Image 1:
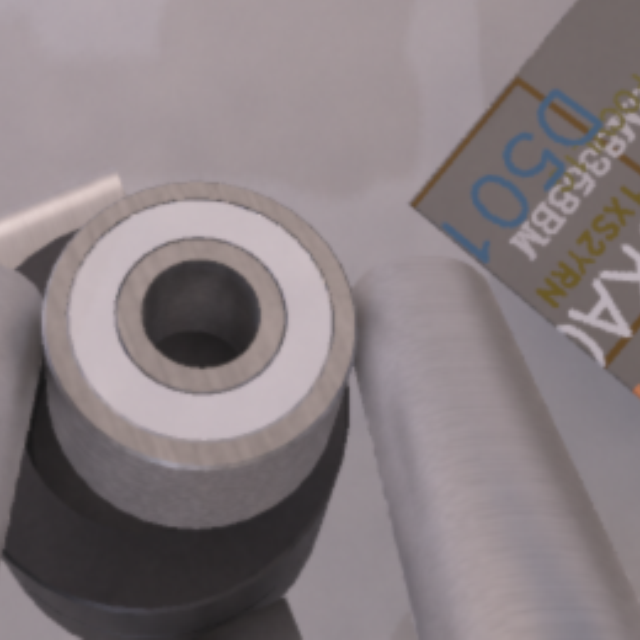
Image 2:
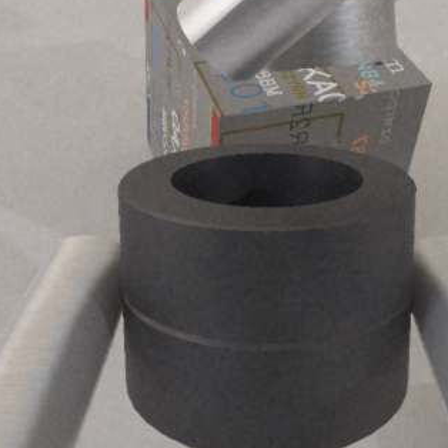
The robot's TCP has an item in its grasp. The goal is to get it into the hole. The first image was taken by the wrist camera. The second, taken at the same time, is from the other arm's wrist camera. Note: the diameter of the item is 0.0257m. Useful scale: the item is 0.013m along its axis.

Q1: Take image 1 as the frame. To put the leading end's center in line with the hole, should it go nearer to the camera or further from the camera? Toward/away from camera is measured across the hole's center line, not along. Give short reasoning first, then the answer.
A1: Image 1: leading end at (193, 380), hole at (149, 394)
Image 2: leading end at (303, 65), hole at (267, 176)
Let g be the gap along the axis, d the offset away from image 1's camera, and s the offset to the right in image 1
s ≈ 4.2 mm
In image 1 it looks 0.6 mm out along the axis: 0.3 g + 0.95 d - 0.05 s = 0.6
In image 2 it looks 15.2 mm out along the axis: 0.96 g + 0.08 d + 0.27 s = 15.2
Solving: g = 15.0 mm, d = -3.9 mm
Final answer: Further
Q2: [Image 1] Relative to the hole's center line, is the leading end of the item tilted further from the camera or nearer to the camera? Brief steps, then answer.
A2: If it were straight, the item would be seen about 18° from end-on
It's seen about 25° from end-on
Its rear end leans 25 - 18 = 7° further from the camera, so its leading end points nearer to the camera
Final answer: Nearer
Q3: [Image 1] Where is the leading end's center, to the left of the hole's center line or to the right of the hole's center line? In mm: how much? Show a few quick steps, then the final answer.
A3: Leading end at (193, 380), hole at (149, 394)
Gap along the axis ≈ 15.0 mm
Pushed straight in, it lands at (194, 429)
Its miss has a component of 41.9 px to the right
Scale that way ≈ 10.05 px/mm
Offset = 41.9 / 10.05 = 4.2 mm
Final answer: 4.2 mm right
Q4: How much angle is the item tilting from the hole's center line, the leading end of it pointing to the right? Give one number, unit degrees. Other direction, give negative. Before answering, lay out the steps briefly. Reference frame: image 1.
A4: Leading end at (193, 380)
10 mm back along its center line: (199, 328)
If it were straight, that would be at (191, 341)
The difference has a component of 8.5 px to the right
At about 12.12 px/mm, that's 8.5 / 12.12 = 0.7 mm
Its rear end leans asin(0.7 / 10) = 4° that way, so its leading end points to the left
Final answer: -4
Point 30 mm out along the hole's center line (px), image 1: (135, 277)
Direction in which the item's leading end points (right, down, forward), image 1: [-0.06, 0.65, 0.76]
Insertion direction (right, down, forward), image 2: [0.00, 0.98, 0.19]
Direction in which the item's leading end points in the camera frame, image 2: [0.09, 0.99, 0.10]
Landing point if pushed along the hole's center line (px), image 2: (302, 171)
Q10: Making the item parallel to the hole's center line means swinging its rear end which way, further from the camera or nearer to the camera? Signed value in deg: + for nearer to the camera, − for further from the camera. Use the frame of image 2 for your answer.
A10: 5
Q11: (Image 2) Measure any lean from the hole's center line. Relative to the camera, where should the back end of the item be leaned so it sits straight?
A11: Toward the camera
